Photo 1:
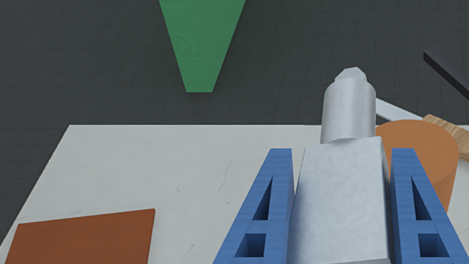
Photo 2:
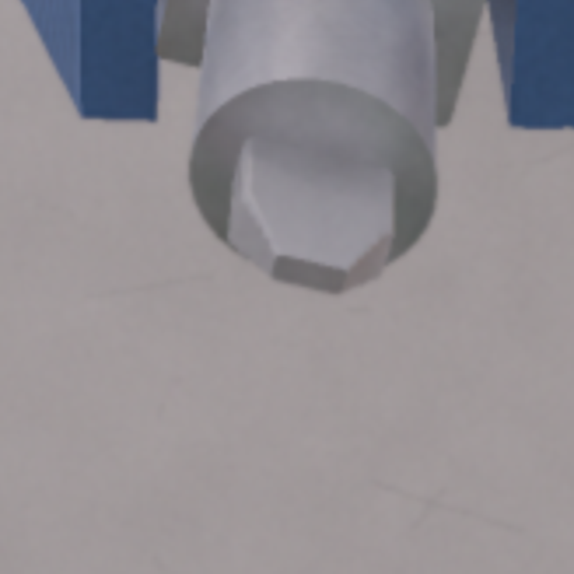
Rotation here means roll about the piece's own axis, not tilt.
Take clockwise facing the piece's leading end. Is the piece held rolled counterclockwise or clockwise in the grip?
Clockwise
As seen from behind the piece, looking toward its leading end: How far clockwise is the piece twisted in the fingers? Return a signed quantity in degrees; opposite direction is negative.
-12.6
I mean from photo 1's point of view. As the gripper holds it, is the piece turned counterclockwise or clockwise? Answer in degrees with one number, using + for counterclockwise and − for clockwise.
+12.6
